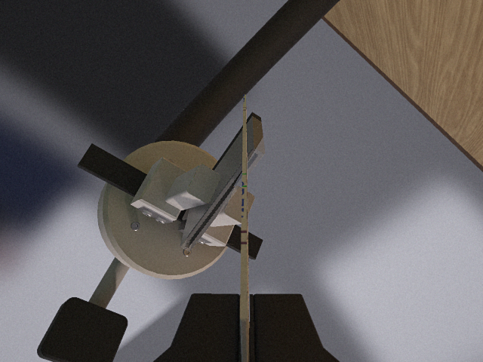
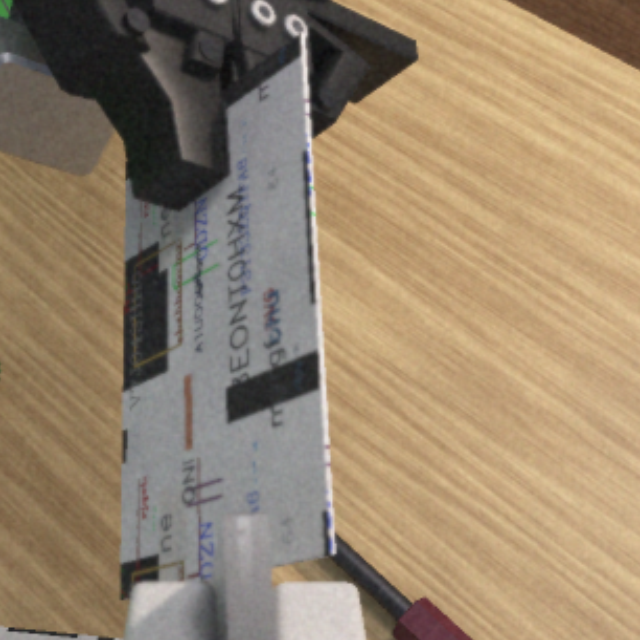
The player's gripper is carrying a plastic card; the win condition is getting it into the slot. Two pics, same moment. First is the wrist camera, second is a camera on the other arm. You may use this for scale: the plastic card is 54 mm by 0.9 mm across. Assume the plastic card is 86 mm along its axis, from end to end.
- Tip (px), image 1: (245, 164)
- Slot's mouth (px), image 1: (218, 204)
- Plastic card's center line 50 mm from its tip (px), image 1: (246, 261)
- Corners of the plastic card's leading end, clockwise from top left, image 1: (243, 98), (246, 98), (248, 218), (245, 218)
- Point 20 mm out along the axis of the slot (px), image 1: (214, 235)
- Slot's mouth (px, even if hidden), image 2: (231, 561)
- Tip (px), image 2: (216, 580)
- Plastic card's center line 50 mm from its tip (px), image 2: (210, 282)
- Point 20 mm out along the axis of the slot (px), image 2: (224, 421)
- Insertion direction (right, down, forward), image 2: [0.06, 0.91, -0.41]
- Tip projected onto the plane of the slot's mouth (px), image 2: (216, 588)
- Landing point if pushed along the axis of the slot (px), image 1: (245, 163)

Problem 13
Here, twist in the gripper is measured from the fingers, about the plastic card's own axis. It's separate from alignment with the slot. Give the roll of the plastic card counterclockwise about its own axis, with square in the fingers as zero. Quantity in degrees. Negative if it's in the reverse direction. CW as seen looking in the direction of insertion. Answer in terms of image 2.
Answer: 1

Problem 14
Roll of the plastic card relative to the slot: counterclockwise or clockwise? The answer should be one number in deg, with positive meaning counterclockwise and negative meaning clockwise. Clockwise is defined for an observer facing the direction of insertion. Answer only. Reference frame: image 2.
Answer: 35

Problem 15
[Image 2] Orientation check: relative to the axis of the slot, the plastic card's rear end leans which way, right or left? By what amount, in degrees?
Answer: Right, 2°

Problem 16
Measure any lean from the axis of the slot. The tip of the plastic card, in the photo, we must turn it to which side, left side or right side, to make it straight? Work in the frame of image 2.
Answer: right

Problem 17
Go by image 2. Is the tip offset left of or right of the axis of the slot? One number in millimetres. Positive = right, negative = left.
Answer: -2

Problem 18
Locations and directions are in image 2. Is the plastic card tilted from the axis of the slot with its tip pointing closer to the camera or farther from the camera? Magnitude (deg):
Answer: Farther, 2°

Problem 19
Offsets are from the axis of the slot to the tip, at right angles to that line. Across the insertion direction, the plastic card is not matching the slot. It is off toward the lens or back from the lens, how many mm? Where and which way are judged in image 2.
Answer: Back from the lens, 22 mm.

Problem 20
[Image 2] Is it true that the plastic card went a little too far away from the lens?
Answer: Yes
